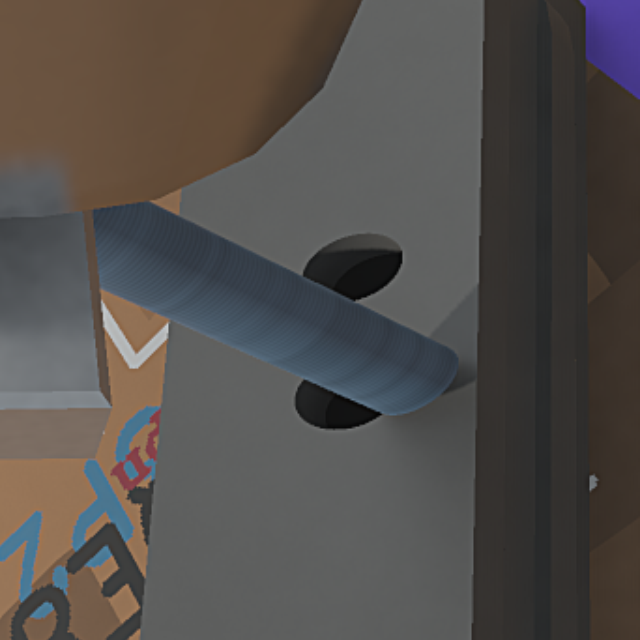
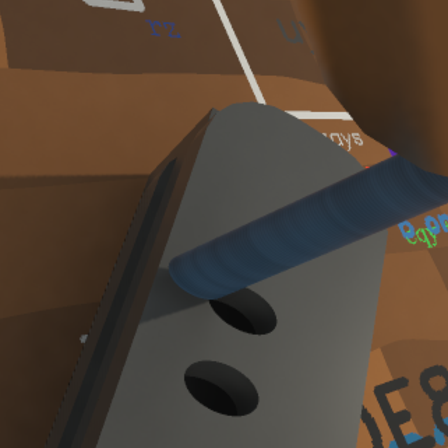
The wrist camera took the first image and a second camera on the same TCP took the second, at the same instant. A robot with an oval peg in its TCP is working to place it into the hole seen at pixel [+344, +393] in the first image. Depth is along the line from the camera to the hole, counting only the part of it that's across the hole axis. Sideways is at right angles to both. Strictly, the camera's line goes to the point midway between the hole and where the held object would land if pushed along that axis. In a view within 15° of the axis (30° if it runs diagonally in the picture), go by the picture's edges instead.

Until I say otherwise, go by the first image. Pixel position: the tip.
(413, 380)
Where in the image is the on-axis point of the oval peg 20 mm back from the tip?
(295, 325)
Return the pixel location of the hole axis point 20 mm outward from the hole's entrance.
(255, 345)
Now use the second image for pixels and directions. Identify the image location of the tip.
(199, 277)
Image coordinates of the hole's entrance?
(243, 308)
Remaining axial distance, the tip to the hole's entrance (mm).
3 mm
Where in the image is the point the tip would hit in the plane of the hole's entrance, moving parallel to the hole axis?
(192, 283)
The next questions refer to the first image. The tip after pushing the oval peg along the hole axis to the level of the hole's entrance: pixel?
(423, 386)
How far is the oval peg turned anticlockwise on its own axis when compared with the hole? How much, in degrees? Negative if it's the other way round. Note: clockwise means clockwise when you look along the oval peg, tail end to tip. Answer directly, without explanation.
14
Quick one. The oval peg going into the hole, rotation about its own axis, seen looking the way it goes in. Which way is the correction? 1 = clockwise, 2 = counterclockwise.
1
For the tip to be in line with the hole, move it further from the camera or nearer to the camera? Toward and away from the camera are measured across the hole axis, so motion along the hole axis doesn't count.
further
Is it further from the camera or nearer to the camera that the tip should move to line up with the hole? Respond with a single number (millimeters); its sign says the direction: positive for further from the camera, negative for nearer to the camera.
9
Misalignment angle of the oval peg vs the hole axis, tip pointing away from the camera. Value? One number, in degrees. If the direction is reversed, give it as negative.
-11
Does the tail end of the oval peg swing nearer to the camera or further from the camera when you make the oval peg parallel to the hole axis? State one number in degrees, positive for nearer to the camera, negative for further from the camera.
11
